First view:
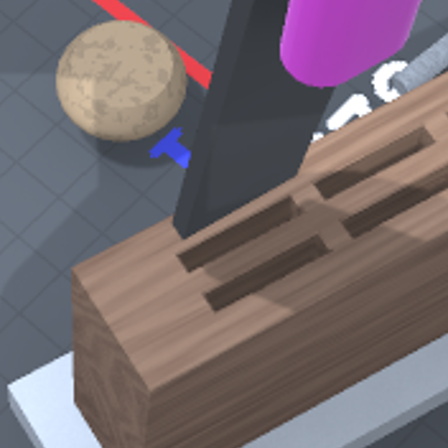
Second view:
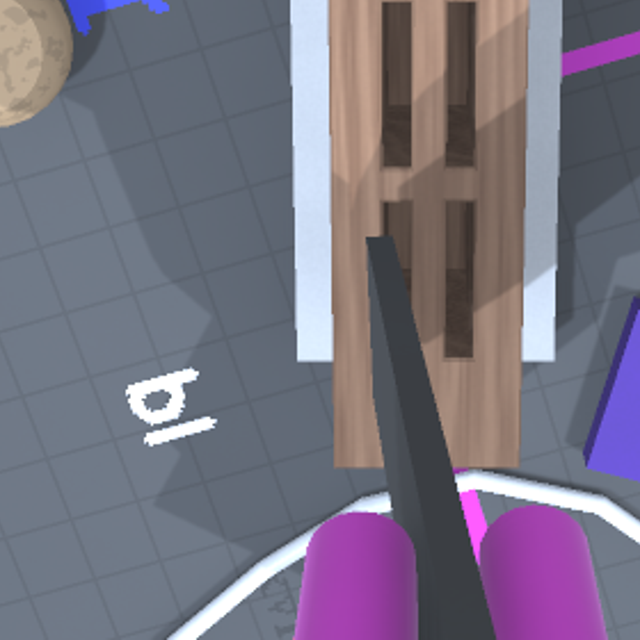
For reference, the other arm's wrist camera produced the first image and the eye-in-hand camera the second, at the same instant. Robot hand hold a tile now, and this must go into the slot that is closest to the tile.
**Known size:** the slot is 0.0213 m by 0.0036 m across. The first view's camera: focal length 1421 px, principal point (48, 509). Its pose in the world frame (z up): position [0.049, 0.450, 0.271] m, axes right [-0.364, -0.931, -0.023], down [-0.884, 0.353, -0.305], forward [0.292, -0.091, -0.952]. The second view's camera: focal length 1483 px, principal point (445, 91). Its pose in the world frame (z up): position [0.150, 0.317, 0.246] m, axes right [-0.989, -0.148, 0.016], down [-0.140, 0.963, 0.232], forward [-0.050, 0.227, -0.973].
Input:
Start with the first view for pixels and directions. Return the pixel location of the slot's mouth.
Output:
(240, 232)

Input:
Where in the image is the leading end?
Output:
(234, 200)

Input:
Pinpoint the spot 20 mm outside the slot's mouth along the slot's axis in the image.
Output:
(254, 165)

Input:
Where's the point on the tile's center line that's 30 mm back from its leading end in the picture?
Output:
(268, 103)

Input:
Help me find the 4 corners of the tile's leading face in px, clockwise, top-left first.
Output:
(171, 224), (284, 159), (296, 176), (182, 241)

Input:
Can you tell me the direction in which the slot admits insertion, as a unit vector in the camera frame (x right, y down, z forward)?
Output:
[0.02, 0.31, 0.95]

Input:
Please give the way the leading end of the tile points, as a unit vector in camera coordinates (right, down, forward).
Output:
[-0.03, 0.22, 0.98]

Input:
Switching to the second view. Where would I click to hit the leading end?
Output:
(382, 316)

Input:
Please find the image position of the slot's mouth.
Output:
(396, 281)

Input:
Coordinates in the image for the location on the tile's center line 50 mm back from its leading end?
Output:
(425, 526)

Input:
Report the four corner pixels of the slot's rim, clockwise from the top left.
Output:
(382, 202), (410, 202), (410, 358), (383, 358)

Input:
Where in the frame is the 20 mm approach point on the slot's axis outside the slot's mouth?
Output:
(394, 343)

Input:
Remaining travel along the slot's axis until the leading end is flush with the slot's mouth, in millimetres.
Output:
9 mm

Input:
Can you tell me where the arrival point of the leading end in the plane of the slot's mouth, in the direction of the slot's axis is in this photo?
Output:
(384, 290)

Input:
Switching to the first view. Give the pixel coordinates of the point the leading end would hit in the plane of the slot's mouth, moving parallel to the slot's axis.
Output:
(228, 228)

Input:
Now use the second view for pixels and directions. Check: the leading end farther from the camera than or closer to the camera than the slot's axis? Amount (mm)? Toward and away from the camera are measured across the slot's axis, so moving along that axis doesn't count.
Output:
Farther, 1 mm

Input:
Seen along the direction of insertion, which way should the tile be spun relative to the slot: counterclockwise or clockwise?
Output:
It should be spun clockwise.

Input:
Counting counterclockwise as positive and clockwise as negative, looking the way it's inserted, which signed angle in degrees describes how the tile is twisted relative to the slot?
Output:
2°

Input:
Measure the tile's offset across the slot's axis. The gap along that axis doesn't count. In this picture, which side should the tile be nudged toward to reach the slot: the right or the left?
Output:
It should be nudged toward the right.

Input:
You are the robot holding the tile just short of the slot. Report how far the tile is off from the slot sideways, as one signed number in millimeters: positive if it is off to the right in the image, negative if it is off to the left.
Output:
-2 mm

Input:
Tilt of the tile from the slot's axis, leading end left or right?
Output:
Left

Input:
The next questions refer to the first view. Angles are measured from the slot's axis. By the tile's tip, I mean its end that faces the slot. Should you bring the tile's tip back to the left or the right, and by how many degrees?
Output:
The right, 4°

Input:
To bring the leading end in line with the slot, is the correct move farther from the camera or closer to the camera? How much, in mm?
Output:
0 mm

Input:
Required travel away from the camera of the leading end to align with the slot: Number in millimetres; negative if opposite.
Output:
0

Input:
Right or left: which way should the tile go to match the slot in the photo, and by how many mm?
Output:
Right, 2 mm
